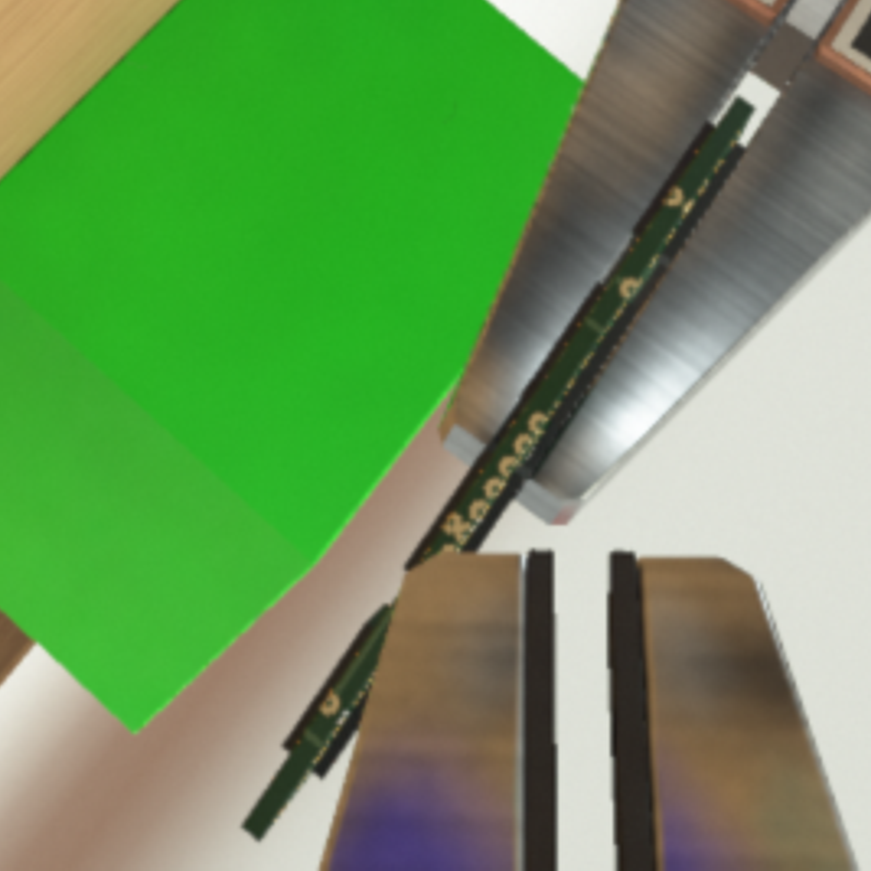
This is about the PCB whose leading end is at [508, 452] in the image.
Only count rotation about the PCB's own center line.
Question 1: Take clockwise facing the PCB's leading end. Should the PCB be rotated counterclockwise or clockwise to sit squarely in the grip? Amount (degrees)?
1° counterclockwise
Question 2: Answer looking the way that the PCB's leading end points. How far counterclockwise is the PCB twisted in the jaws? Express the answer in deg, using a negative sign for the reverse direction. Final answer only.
1
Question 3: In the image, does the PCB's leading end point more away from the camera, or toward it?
Toward
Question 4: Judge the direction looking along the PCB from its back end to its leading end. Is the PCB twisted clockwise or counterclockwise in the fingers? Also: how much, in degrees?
1° counterclockwise
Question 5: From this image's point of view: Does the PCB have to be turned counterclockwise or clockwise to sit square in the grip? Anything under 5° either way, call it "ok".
ok
